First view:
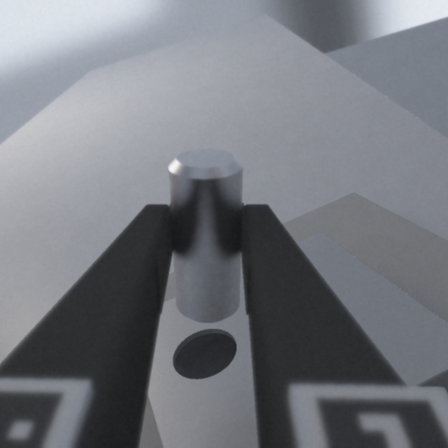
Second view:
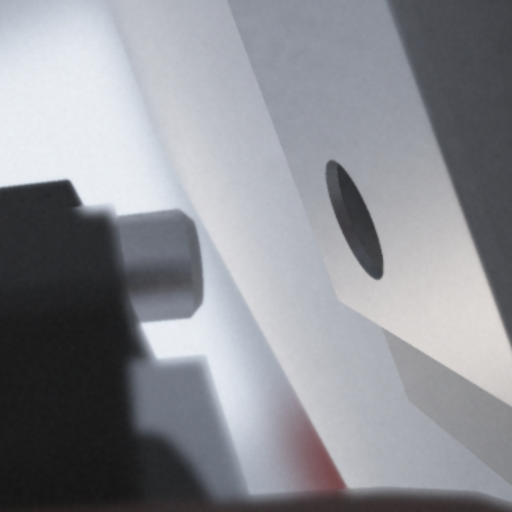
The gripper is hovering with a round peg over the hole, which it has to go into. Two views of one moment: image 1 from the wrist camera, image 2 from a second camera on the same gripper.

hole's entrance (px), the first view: [204, 352]
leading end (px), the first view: [207, 307]
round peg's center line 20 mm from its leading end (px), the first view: [206, 246]
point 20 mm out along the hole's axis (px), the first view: [187, 308]
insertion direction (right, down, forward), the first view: [0.29, 0.85, 0.45]
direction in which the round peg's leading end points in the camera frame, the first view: [0.03, 0.90, 0.44]
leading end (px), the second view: [196, 262]
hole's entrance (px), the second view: [353, 219]
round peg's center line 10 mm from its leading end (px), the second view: [135, 268]
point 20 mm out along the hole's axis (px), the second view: [244, 259]
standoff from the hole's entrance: 28.8 mm
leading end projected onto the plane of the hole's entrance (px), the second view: [371, 197]
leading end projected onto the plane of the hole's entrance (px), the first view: [233, 376]
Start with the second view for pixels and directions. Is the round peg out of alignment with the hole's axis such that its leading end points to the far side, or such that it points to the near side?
far side
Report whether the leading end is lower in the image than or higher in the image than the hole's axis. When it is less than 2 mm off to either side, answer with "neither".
higher
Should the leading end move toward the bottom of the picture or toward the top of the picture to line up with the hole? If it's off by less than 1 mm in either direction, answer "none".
down
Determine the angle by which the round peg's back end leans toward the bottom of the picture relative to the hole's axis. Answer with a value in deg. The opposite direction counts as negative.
-14
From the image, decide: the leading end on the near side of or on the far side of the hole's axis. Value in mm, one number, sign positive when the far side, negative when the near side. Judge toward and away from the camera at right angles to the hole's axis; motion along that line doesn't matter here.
-15.9
